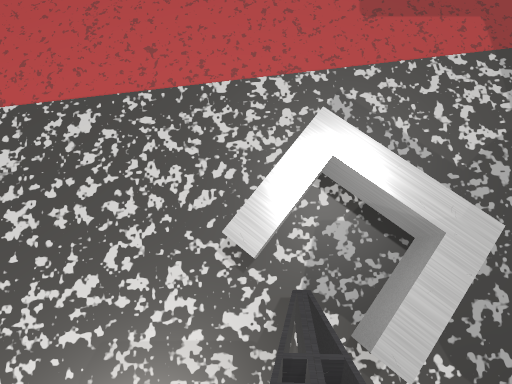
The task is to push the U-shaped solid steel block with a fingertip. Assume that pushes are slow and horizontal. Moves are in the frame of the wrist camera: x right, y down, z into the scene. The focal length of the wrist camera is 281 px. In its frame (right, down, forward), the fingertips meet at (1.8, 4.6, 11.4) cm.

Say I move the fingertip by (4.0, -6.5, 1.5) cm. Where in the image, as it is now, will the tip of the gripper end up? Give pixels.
(381, 149)

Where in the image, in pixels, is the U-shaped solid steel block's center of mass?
(362, 218)

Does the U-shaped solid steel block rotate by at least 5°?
Yes.

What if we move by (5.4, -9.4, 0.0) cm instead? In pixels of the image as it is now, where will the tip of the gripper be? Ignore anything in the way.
(433, 72)

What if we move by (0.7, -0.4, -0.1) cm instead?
(319, 295)

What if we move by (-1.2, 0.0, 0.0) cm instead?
(270, 304)
